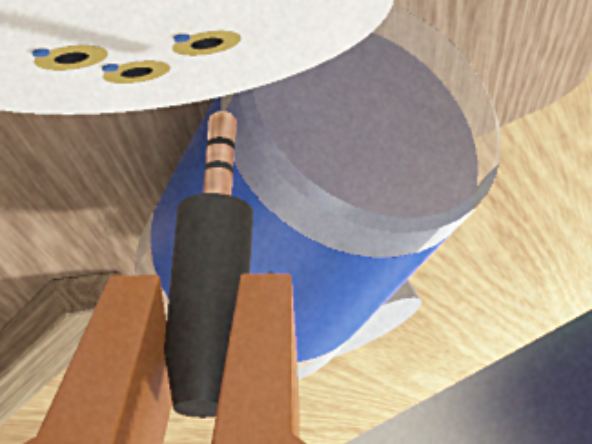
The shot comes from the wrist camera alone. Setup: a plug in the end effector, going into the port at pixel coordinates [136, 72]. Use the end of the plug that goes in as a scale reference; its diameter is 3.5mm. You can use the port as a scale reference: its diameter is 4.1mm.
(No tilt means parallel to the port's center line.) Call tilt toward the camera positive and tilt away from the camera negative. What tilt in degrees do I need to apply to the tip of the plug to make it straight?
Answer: +18°
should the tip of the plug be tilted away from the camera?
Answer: no
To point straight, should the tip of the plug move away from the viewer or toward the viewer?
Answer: toward
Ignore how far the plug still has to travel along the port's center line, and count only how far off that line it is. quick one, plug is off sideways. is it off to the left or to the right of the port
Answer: to the right
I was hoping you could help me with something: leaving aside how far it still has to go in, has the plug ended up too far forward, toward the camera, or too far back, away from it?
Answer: back
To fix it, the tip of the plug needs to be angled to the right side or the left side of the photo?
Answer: It needs to be angled to the left side.
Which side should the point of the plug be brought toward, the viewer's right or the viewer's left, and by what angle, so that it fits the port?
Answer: The viewer's left, 13°
